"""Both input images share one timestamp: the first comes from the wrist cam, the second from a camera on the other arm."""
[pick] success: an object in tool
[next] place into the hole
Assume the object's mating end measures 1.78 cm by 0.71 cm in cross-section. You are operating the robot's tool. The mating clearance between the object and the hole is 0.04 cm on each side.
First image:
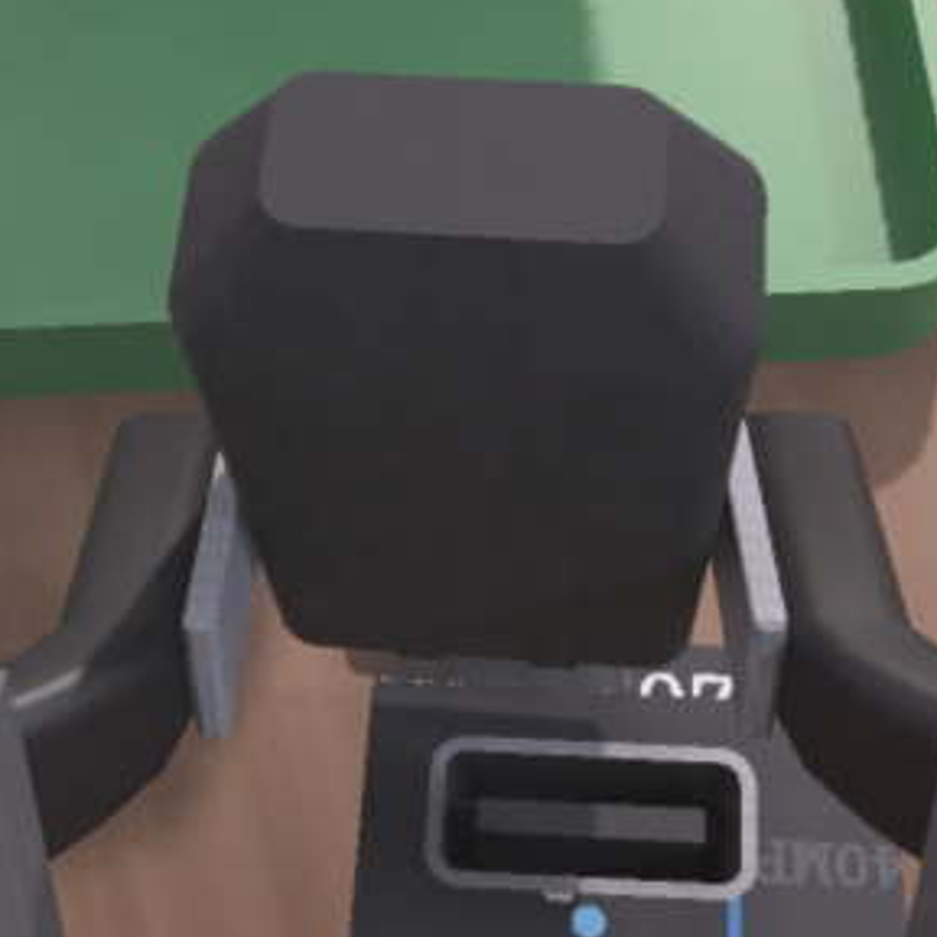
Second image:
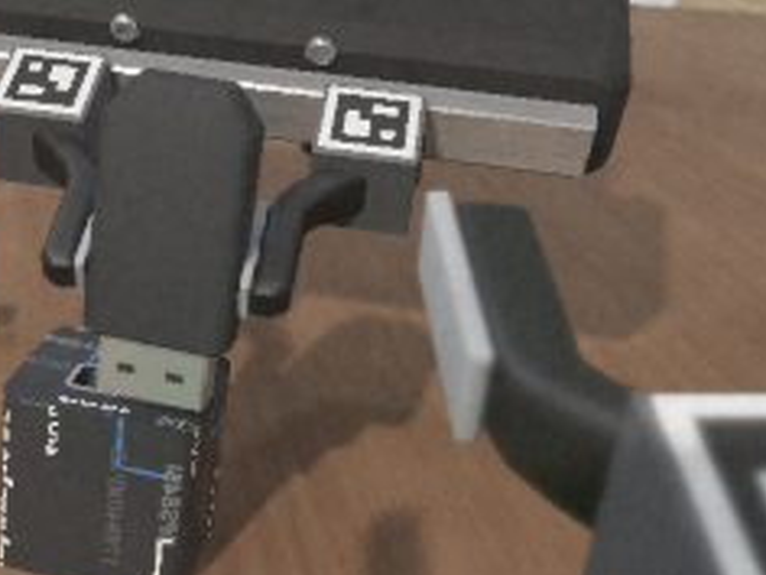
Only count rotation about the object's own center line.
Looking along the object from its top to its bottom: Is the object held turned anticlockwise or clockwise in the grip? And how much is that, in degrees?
clockwise, 4.5°
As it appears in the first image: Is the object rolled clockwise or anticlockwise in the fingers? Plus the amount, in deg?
clockwise, 4.5°
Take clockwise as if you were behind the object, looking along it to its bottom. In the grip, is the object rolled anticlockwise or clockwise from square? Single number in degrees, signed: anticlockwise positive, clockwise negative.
-4.5
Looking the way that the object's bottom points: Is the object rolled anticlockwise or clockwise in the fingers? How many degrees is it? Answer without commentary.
clockwise, 4.5°
